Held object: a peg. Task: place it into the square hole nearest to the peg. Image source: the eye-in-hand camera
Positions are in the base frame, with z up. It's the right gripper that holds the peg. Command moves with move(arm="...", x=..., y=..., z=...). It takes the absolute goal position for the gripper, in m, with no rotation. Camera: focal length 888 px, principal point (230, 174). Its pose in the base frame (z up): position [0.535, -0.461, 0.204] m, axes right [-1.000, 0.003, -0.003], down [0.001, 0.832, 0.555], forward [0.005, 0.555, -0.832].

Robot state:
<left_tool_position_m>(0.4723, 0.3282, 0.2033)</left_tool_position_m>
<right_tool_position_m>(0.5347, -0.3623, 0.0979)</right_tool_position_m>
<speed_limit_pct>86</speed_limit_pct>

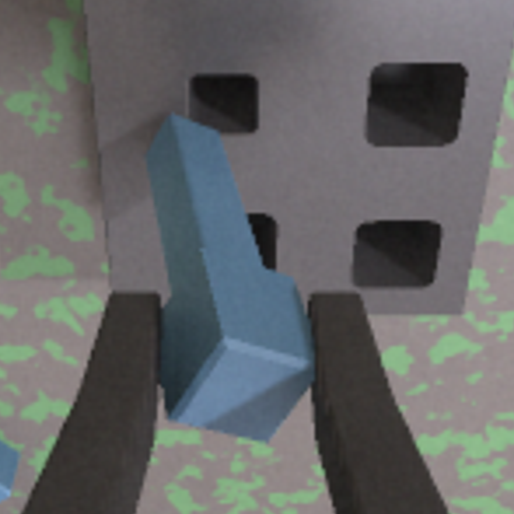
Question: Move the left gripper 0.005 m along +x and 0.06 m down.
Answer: move(arm="left", x=0.4773, y=0.3282, z=0.1433)

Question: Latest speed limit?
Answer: 86%

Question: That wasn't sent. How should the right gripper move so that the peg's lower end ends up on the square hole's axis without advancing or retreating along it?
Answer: move(arm="right", x=0.5259, y=-0.3708, z=0.0979)
